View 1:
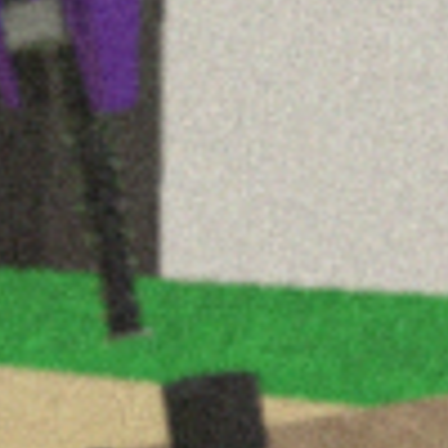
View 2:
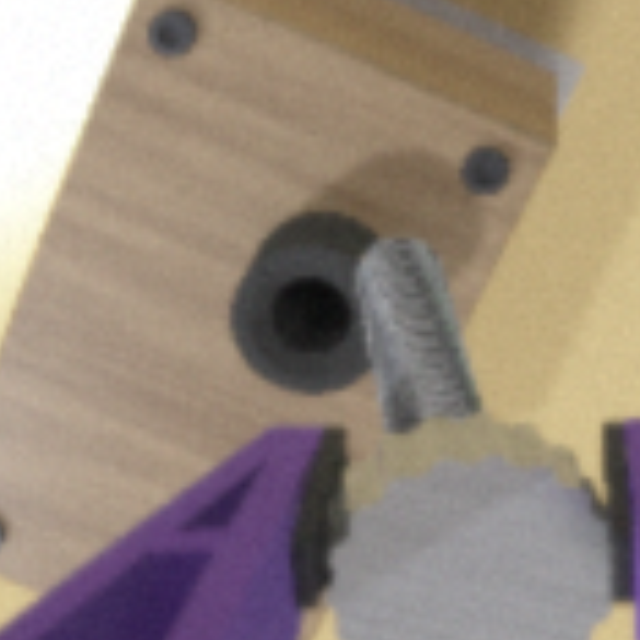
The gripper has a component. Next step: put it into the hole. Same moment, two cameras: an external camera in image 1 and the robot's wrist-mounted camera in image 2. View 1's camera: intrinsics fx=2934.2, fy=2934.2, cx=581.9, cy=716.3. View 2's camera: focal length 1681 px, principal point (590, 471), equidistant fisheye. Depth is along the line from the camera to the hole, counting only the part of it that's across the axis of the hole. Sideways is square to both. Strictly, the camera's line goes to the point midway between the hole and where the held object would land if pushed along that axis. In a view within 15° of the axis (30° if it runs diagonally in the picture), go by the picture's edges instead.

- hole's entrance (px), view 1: (209, 381)
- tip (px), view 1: (127, 338)
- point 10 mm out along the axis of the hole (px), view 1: (199, 319)
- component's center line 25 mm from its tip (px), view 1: (97, 180)
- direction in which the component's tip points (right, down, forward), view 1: [0.17, 0.97, 0.15]
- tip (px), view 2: (399, 273)
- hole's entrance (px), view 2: (308, 321)
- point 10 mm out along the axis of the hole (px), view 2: (294, 359)
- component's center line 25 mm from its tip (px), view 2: (428, 394)
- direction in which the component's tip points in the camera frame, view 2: [-0.19, -0.49, 0.85]
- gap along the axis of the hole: 7.8 mm
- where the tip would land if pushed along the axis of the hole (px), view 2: (406, 248)
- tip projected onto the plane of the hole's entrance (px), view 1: (135, 386)

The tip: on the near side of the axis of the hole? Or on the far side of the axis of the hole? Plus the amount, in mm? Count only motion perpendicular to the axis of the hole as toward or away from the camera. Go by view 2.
10.5 mm to the near side

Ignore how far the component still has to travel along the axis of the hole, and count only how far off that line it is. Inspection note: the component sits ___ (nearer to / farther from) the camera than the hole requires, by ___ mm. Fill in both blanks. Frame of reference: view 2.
Nearer to, 10.5 mm

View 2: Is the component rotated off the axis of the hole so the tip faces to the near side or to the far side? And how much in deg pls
0 deg

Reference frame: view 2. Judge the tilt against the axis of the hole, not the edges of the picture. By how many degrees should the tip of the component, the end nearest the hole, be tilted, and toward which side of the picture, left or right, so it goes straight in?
11° to the right

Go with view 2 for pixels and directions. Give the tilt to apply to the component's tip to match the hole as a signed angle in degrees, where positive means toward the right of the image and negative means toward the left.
+11°

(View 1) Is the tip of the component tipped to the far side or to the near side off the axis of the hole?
near side

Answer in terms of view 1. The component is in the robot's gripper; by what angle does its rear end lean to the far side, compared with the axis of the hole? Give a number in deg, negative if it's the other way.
+11

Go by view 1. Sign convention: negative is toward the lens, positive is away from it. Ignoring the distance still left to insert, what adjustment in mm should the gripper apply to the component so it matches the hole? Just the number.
-4.5

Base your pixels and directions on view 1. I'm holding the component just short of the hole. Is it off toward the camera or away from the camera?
It's off away from the camera.
